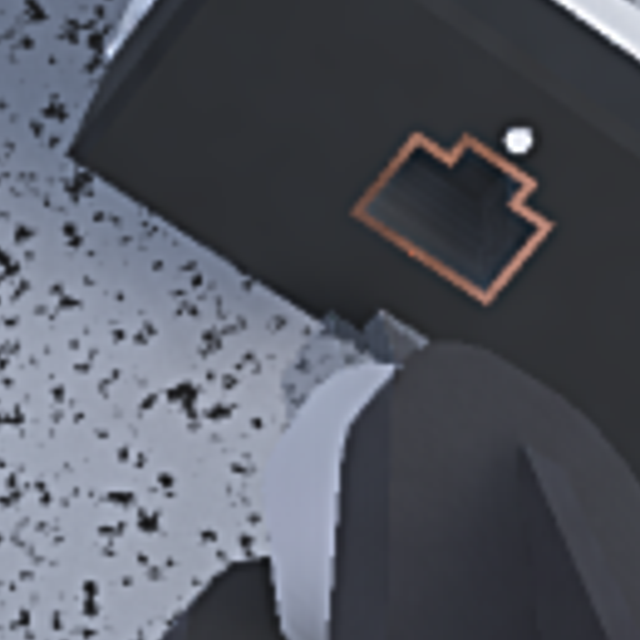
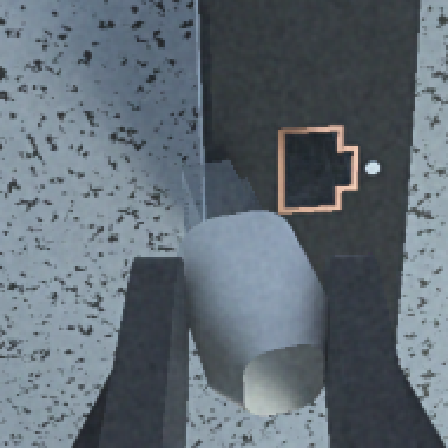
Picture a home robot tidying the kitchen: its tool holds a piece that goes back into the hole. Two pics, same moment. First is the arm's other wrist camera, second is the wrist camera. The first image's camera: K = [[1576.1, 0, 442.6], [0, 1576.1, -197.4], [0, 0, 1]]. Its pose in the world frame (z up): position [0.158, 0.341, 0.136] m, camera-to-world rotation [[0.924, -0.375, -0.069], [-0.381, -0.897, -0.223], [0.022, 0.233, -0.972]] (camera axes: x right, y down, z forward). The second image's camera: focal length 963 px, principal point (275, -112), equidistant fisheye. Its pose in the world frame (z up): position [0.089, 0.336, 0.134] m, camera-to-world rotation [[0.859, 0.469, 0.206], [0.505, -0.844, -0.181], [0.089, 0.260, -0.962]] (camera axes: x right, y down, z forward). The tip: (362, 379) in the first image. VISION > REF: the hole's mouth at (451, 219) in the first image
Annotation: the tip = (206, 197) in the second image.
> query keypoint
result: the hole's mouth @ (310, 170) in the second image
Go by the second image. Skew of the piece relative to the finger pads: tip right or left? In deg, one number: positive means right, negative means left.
-15
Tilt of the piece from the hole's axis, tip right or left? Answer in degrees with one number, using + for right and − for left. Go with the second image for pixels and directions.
-11
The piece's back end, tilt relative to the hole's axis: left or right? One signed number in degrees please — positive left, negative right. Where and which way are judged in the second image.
-11
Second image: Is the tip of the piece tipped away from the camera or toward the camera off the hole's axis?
toward
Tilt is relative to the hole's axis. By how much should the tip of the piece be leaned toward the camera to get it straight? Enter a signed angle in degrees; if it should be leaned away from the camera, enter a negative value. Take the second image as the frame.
-4°
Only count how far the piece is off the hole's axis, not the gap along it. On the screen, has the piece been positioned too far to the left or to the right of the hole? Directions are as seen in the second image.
It has been positioned too far to the left.
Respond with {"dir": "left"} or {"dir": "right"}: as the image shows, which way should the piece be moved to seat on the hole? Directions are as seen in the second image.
{"dir": "right"}
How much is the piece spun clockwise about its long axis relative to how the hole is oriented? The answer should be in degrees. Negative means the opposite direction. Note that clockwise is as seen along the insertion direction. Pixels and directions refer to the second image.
0
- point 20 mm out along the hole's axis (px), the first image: (460, 363)
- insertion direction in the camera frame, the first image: [-0.02, -0.23, 0.97]
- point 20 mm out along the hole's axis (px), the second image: (330, 257)
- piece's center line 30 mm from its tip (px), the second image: (269, 348)
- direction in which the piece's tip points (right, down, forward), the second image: [-0.29, -0.30, 0.91]
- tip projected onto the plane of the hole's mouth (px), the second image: (206, 186)
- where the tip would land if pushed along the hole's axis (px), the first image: (363, 359)
